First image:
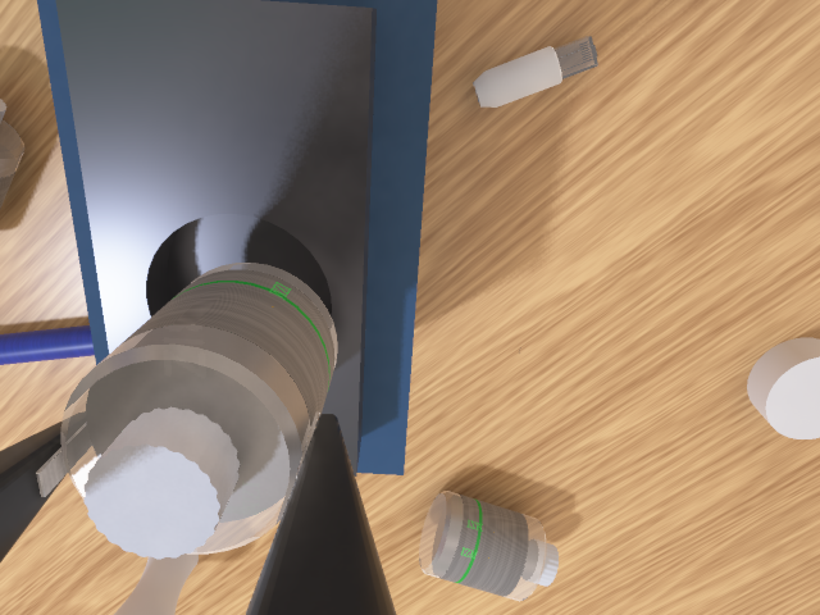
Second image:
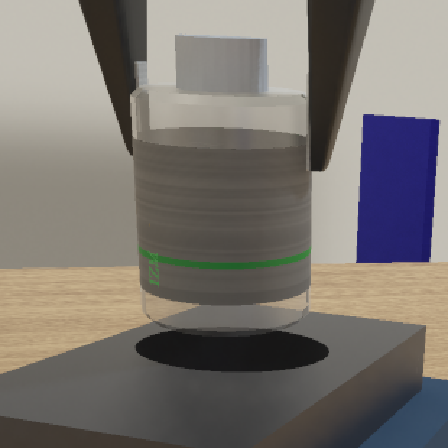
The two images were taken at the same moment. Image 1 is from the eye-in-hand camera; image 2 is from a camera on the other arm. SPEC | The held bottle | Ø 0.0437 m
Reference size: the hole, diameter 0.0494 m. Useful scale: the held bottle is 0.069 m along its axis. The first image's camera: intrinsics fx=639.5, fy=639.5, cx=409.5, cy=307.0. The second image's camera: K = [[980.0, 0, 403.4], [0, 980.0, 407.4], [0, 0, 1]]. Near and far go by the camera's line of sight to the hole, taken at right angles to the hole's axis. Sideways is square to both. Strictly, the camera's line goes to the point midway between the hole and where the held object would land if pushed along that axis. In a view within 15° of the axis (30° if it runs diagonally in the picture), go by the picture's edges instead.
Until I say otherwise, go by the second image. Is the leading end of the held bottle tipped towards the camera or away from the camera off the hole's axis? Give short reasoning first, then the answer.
If it were straight, the held bottle would be seen about 78° from end-on
It's seen about 73° from end-on
Its back end leans 78 - 73 = 5° towards the camera, so its leading end points away from the camera
=> Away
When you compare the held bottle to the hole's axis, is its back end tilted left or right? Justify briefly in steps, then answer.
Leading end at x=227, y=313
50 mm back along its center line: x=223, y=117
If it were straight, that would be at x=229, y=117
The difference has a component of 6.1 px left
At about 4.11 px/mm, that's 6.1 / 4.11 = 1.5 mm
Its back end leans asin(1.5 / 50) = 2° that way, so its leading end points right
=> Left
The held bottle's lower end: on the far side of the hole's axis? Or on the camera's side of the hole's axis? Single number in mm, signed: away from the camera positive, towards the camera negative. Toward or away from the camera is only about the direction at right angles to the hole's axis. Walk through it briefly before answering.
The second image: leading end at x=227, y=313, hole at x=233, y=347
The first image: leading end at x=255, y=341, hole at x=239, y=303
Let g be the gap along the axis, d the offset away from the second image's camera, and s the offset to the right in the second image
s ≈ -1.8 mm
In the second image it looks 8.9 mm out along the axis: 0.97 g + 0.23 d = 8.9
In the first image it looks 8.4 mm across the axis (right is positive): 0.83 d - 0.56 s = 8.4
Solving: g = 7.1 mm, d = 8.9 mm
=> 8.9
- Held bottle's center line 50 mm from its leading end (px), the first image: x=191, y=442
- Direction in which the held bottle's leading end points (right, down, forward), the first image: [0.01, -0.33, 0.94]
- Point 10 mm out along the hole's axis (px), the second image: x=234, y=309
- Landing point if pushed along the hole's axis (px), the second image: x=226, y=339
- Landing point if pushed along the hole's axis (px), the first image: x=261, y=329
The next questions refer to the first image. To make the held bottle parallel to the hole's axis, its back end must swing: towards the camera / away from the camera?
Away
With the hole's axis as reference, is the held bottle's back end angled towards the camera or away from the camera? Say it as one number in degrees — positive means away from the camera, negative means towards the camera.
-4
